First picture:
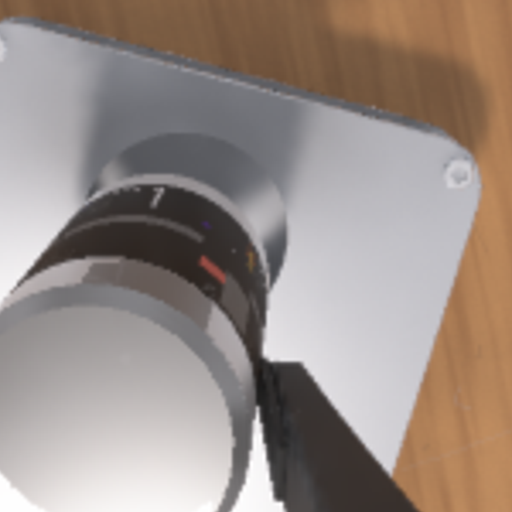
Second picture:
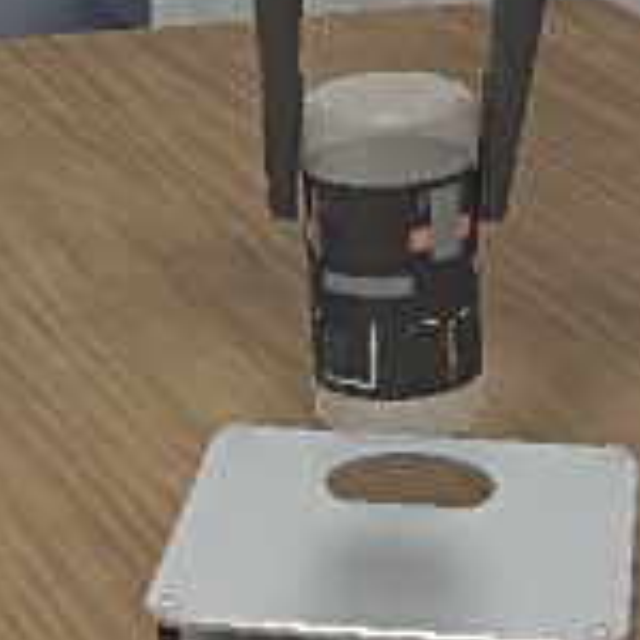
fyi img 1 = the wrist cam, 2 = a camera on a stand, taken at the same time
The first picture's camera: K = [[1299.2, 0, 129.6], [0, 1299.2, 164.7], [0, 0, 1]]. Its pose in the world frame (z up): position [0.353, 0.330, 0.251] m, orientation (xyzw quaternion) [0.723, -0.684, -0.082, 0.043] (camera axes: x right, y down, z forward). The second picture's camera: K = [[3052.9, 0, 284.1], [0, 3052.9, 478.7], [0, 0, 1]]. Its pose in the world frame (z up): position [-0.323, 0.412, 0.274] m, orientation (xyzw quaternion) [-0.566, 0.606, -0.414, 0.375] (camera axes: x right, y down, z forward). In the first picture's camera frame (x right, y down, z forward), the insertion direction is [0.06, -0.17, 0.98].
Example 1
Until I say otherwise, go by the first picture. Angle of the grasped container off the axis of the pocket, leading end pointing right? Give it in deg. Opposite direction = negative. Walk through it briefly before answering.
Leading end at (161, 277)
50 mm back along its center line: (120, 375)
If it were straight, that would be at (147, 375)
The difference has a component of 27.6 px left
At about 7.54 px/mm, that's 27.6 / 7.54 = 3.7 mm
Its rear end leans asin(3.7 / 50) = 4° that way, so its leading end points right
Answer: 4
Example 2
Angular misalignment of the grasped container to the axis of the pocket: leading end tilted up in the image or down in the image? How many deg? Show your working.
Leading end at (161, 277)
50 mm back along its center line: (120, 375)
If it were straight, that would be at (147, 375)
The difference has a component of 0.8 px down in the image
At about 7.22 px/mm, that's 0.8 / 7.22 = 0.1 mm
Its rear end leans asin(0.1 / 50) = 0° that way
Answer: 0°
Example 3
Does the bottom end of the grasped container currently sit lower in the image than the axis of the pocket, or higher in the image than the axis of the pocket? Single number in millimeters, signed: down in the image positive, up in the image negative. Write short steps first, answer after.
Leading end at (161, 277), pocket at (183, 235)
Gap along the axis ≈ 17.2 mm
Pushed straight in, it lands at (165, 252)
Its miss has a component of 17.8 px down in the image
Scale that way ≈ 5.33 px/mm
Offset = 17.8 / 5.33 = 3.3 mm
Answer: 3.3
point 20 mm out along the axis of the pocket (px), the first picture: (181, 262)
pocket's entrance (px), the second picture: (410, 483)
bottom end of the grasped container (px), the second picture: (400, 417)
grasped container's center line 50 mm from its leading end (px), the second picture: (390, 197)
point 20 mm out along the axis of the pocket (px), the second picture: (413, 399)
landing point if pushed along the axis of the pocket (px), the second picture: (398, 490)
